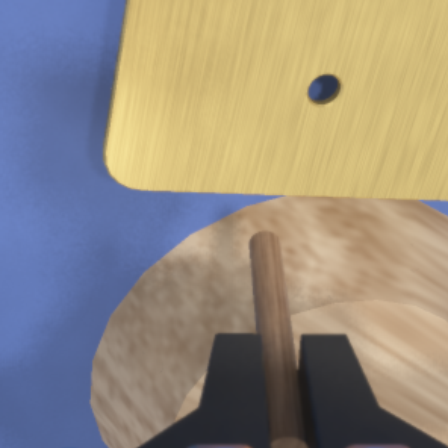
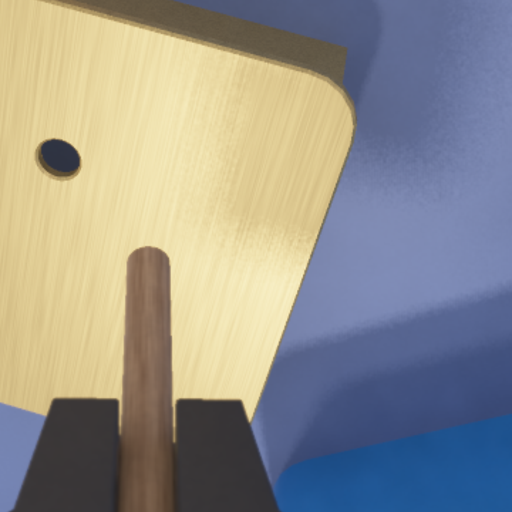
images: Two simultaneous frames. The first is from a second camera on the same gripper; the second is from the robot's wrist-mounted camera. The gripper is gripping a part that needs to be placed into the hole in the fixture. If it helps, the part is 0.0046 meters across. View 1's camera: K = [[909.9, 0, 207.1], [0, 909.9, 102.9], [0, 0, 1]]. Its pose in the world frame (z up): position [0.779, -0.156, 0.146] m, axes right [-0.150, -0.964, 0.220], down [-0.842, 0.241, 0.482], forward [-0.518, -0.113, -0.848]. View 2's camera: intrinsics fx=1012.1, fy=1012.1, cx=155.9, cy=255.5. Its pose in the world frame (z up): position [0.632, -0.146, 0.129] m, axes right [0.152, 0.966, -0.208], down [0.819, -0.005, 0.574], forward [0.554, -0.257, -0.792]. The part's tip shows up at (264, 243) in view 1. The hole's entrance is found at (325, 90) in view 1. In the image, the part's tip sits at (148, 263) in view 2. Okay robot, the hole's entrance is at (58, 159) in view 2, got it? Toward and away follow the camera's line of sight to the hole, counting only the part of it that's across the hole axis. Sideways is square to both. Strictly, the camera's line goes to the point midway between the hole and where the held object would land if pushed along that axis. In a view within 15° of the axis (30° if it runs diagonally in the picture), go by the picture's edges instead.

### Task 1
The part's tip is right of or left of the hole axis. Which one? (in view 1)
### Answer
left
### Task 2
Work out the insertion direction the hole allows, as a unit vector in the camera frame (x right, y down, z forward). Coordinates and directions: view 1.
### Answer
[-0.22, -0.48, 0.85]
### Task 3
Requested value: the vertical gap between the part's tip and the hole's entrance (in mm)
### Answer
30.1 mm
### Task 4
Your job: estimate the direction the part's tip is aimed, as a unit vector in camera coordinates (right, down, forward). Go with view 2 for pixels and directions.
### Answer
[0.00, -0.61, 0.79]
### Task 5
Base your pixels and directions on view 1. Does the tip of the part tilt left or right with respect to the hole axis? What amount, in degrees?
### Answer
right, 10 degrees
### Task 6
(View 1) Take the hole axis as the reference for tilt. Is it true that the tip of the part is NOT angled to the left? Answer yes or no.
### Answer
yes
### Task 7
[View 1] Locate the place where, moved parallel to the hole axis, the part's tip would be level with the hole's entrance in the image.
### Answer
(217, 137)
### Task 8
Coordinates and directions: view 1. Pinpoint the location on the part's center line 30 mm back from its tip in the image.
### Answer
(281, 398)
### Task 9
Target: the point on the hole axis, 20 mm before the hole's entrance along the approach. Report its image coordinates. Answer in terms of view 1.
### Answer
(367, 151)
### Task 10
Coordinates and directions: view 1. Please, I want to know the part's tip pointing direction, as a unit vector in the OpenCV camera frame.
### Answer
[-0.01, -0.47, 0.88]
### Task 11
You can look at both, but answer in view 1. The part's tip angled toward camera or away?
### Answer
away
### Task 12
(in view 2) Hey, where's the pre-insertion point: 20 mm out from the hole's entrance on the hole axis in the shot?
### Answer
(11, 242)
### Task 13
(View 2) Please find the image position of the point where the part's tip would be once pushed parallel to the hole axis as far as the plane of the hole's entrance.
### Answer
(198, 128)
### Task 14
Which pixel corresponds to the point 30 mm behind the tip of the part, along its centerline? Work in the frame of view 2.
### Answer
(146, 487)
